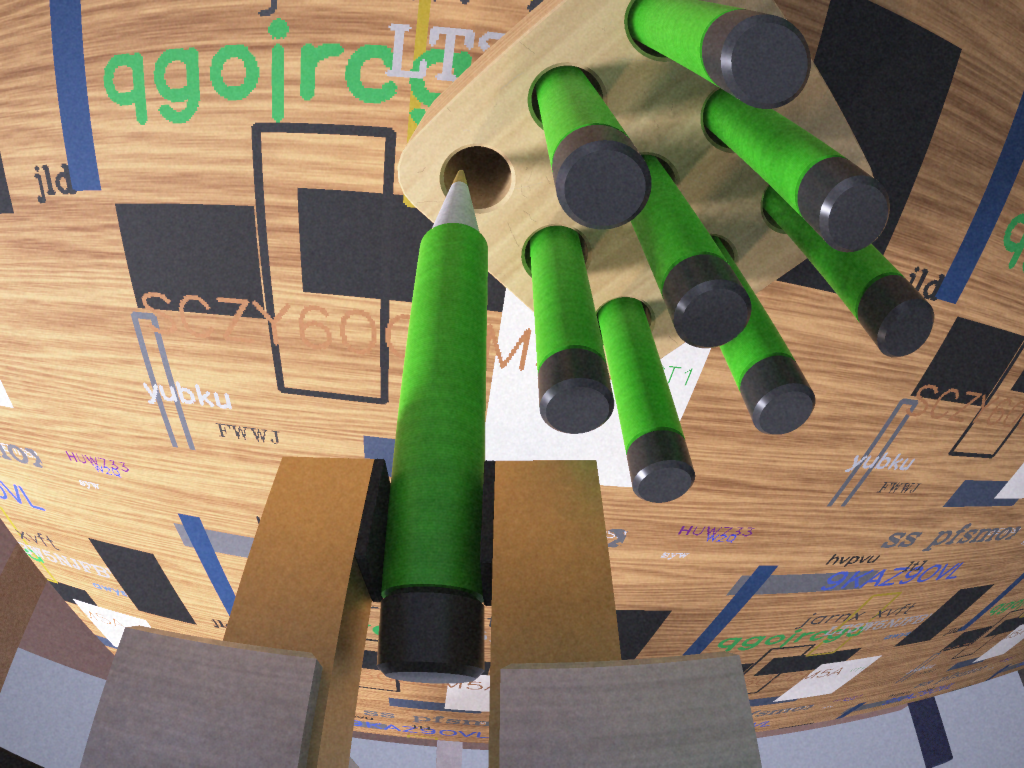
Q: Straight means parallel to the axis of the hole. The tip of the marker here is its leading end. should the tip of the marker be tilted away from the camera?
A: yes
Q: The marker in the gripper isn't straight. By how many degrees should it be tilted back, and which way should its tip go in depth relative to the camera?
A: 13°, tip away from the camera
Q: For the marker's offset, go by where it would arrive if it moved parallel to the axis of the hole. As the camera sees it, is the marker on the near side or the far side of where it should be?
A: the near side
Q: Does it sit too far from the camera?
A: No.
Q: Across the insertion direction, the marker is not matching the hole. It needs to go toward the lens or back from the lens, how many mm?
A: Back from the lens, 2.3 mm.
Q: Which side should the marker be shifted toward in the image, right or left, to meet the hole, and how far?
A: Right, 3.8 mm
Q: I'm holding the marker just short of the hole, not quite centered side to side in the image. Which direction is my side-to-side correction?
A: Rightward.
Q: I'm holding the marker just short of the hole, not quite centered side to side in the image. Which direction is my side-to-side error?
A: Leftward.
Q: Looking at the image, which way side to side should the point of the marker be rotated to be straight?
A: Right
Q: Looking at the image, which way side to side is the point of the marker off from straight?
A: Left
